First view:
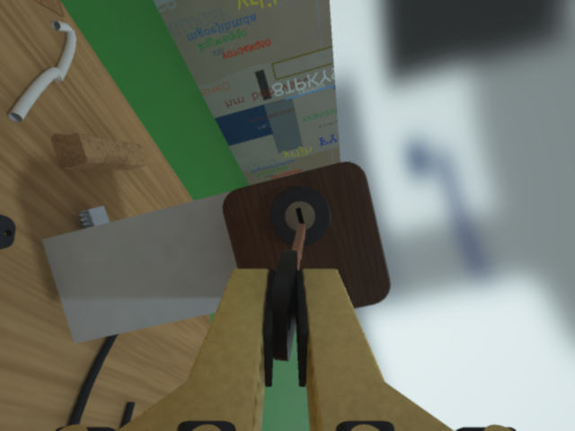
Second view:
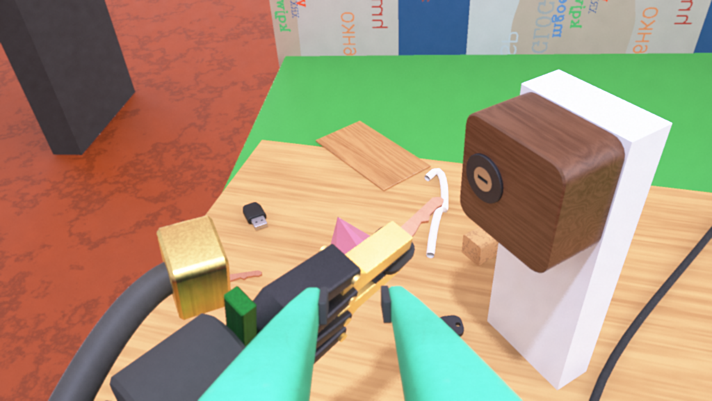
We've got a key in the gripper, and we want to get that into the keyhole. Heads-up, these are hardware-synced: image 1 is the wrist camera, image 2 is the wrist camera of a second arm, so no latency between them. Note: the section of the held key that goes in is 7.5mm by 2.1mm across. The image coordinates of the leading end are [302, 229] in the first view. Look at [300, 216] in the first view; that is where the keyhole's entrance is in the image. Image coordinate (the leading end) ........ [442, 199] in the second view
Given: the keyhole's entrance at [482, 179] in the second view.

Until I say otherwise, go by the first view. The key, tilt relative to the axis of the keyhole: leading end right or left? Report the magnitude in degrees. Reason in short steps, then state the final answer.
Leading end at [302, 229]
50 mm back along its center line: [280, 331]
If it were straight, that would be at [299, 268]
The difference has a component of 20.2 px left
At about 5.04 px/mm, that's 20.2 / 5.04 = 4.0 mm
Its rear end leans asin(4.0 / 50) = 5° that way, so its leading end points right
Answer: 5° right

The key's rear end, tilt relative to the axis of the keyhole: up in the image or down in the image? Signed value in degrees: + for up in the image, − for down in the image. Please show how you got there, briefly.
Leading end at [302, 229]
50 mm back along its center line: [280, 331]
If it were straight, that would be at [299, 268]
The difference has a component of 67.6 px down in the image
At about 4.89 px/mm, that's 67.6 / 4.89 = 13.8 mm
Its rear end leans asin(13.8 / 50) = 16° that way, so its leading end points up in the image
Answer: -16

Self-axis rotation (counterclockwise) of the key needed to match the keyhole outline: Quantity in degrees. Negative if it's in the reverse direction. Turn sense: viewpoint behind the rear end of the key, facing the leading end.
15

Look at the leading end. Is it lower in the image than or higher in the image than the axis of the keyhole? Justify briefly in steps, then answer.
Leading end at [302, 229], keyhole at [300, 216]
Gap along the axis ≈ 28.0 mm
Pushed straight in, it lands at [303, 220]
Its miss has a component of 4.3 px down in the image
Scale that way ≈ 2.2 px/mm
Offset = 4.3 / 2.2 = 2.0 mm
Answer: Lower
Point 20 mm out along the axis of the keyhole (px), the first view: [299, 221]
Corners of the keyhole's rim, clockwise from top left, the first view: [295, 208], [300, 207], [304, 224], [299, 225]
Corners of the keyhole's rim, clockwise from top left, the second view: [477, 173], [487, 181], [487, 184], [477, 177]
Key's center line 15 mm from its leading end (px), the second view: [423, 217]
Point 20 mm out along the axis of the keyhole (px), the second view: [452, 192]
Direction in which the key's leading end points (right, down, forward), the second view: [0.69, -0.58, 0.43]
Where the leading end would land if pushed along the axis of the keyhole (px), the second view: [485, 180]

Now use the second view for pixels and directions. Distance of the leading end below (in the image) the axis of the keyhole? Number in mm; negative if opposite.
1.0

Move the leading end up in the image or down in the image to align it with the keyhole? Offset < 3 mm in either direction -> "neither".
neither

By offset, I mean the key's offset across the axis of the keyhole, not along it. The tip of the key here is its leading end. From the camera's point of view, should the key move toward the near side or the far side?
Toward the far side.

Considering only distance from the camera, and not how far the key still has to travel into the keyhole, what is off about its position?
It is too close to the camera
